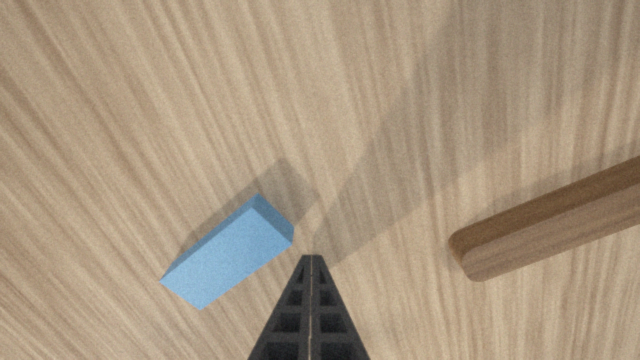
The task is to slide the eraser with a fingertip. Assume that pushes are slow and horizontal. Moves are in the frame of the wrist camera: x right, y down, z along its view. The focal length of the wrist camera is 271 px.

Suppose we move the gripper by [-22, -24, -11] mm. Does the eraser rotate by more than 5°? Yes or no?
Yes
